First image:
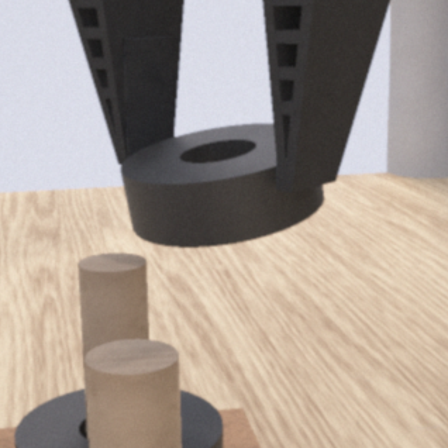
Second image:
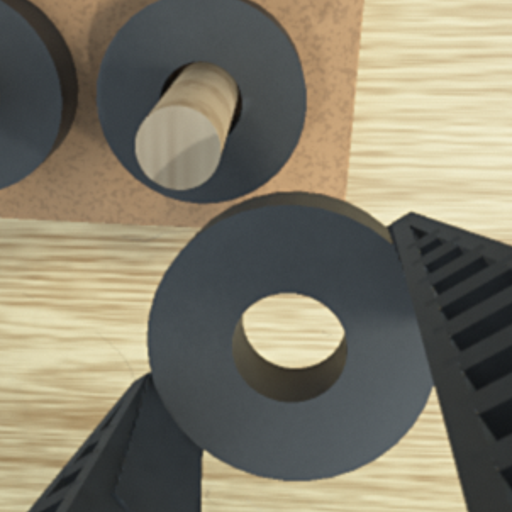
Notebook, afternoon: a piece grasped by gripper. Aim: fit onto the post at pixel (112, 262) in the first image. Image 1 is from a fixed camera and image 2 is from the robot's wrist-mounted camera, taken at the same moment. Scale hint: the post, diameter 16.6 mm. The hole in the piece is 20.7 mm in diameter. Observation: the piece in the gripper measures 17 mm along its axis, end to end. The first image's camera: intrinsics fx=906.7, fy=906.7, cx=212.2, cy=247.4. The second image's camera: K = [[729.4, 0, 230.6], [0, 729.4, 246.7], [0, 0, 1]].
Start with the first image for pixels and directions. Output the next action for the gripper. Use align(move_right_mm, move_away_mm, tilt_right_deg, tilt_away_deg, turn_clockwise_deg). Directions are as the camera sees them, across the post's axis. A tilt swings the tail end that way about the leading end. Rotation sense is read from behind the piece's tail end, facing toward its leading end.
align(-29.8, -27.9, 9, 6, 0)
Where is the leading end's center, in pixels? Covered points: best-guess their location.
[227, 210]
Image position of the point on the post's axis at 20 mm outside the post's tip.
[108, 180]
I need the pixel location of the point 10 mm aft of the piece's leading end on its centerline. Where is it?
[222, 175]
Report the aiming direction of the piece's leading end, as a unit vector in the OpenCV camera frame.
[0.16, 0.92, 0.36]
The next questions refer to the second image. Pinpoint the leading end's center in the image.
[293, 319]
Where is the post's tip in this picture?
[177, 148]
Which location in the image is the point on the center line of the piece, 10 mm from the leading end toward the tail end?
[291, 336]
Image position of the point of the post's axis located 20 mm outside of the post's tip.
[162, 179]
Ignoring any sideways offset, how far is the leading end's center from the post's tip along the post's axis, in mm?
5.7 mm
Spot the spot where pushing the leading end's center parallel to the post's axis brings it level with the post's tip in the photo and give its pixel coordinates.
[293, 306]
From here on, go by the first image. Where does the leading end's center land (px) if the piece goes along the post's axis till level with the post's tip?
[228, 230]
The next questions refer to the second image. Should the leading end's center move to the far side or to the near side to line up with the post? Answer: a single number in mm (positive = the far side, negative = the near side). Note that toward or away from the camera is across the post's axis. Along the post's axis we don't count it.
-29.9
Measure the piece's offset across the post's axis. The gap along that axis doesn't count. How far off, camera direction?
29.9 mm too far from the camera.
